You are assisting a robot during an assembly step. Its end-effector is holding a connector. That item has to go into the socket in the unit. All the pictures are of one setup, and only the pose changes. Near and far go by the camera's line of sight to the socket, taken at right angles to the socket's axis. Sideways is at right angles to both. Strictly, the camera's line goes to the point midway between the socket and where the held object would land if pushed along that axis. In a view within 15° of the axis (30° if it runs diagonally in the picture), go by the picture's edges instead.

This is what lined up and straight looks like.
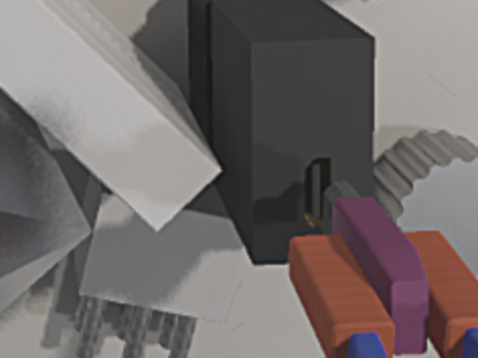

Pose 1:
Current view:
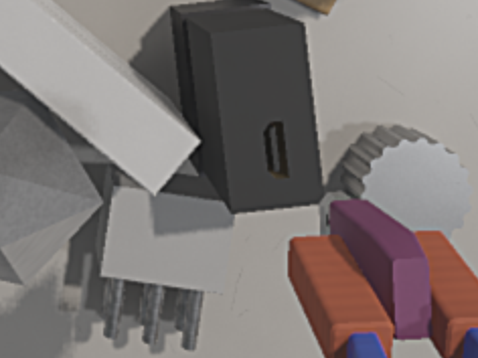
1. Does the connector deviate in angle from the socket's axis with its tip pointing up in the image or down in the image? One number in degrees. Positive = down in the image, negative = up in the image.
1
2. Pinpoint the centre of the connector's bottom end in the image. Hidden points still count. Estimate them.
[331, 228]
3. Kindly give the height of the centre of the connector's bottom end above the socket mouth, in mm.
58.0

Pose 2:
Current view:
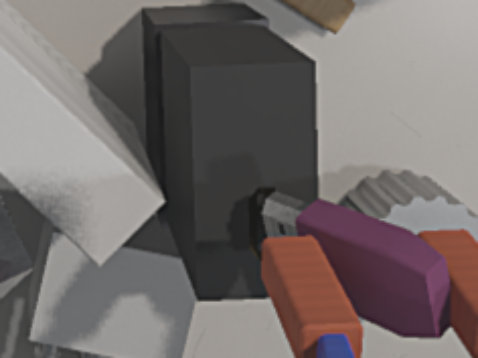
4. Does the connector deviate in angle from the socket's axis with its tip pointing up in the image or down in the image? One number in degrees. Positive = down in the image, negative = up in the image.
1
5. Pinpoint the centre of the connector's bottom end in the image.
[274, 229]
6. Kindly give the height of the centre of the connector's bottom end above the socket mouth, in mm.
7.0

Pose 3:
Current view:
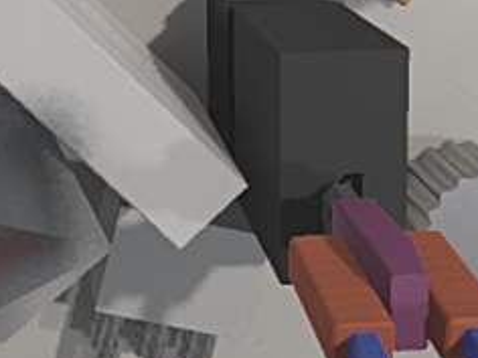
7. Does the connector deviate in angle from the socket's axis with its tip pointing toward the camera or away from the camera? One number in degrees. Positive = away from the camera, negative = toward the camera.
2
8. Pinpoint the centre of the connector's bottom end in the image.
[334, 219]
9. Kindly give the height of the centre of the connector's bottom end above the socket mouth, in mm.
2.6

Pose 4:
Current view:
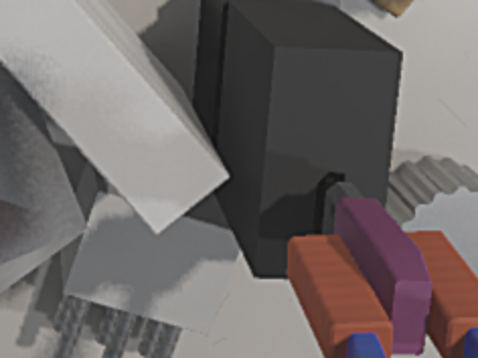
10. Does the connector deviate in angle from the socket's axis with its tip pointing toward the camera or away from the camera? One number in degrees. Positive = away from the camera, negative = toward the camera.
0
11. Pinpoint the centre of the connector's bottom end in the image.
[335, 216]
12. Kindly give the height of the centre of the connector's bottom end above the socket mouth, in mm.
3.0

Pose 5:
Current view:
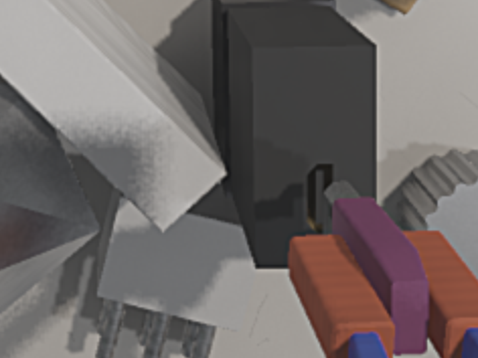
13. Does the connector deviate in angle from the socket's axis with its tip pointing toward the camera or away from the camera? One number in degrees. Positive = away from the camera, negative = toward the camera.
-4
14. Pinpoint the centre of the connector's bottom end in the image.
[334, 216]
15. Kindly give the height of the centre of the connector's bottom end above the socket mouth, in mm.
11.7

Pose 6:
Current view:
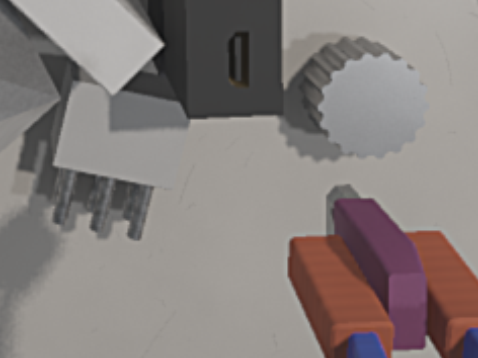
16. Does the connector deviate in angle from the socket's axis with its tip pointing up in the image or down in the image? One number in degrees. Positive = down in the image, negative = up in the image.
3
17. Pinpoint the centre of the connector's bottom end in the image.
[337, 219]
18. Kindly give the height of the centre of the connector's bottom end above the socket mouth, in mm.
57.1

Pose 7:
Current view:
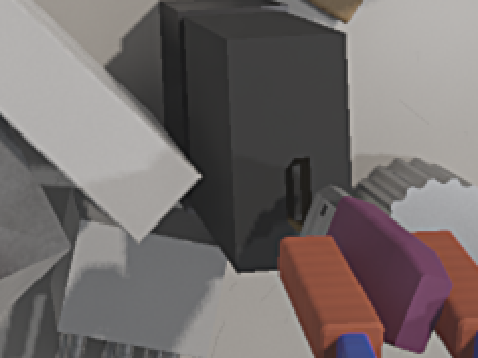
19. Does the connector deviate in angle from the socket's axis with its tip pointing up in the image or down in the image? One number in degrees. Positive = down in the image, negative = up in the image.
-6
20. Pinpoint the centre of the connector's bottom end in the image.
[316, 218]
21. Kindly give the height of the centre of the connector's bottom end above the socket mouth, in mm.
8.9
